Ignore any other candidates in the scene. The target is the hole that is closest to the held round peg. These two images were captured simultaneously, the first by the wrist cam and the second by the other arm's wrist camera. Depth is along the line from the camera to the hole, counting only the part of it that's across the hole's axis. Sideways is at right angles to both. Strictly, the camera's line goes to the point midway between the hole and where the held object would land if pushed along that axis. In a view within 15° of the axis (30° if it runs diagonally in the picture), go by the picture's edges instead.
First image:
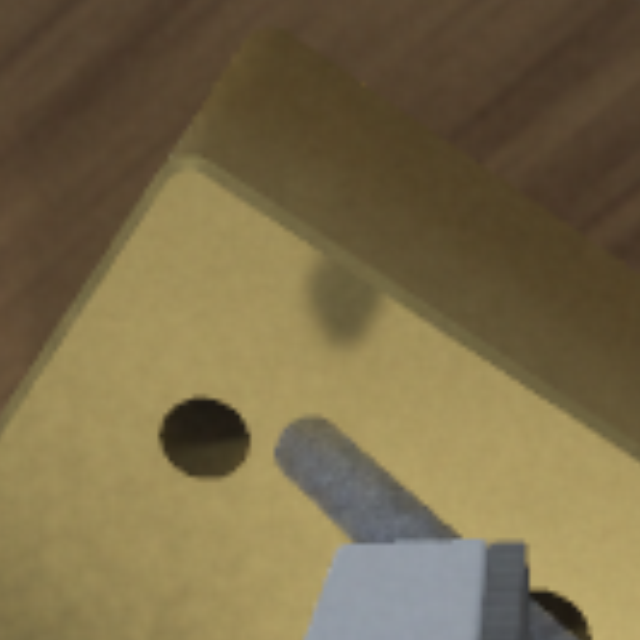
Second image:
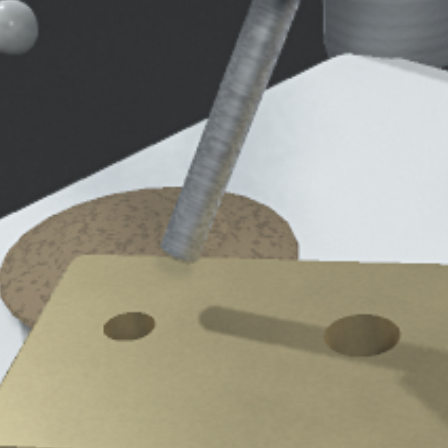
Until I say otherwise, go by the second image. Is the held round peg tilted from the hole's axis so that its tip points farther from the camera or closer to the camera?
Closer
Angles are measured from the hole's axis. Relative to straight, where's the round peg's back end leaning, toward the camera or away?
It's leaning away from the camera.
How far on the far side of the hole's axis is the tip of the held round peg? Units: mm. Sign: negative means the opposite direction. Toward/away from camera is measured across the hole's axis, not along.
5
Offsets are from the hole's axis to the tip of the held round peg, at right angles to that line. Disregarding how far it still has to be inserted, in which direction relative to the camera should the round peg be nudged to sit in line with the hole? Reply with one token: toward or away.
toward
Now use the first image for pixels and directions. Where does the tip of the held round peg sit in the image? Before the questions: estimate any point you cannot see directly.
(305, 445)
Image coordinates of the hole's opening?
(204, 439)
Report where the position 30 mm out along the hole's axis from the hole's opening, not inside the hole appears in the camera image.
(132, 606)
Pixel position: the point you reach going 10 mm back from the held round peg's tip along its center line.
(355, 492)
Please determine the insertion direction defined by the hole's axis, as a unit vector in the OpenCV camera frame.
[-0.03, -0.44, 0.90]
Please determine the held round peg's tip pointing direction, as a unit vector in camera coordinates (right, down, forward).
[-0.52, -0.39, 0.76]
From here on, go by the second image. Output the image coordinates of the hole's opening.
(129, 326)
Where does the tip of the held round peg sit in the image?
(177, 256)
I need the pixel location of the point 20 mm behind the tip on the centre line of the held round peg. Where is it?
(231, 118)
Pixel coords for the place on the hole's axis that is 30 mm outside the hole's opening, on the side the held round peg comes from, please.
(92, 117)
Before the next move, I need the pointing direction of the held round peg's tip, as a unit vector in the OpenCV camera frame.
[-0.39, 0.80, 0.46]
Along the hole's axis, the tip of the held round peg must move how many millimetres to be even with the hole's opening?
7 mm
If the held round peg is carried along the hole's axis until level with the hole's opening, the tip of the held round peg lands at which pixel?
(183, 299)
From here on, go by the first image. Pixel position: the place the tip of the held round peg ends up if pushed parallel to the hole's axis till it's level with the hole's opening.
(316, 412)
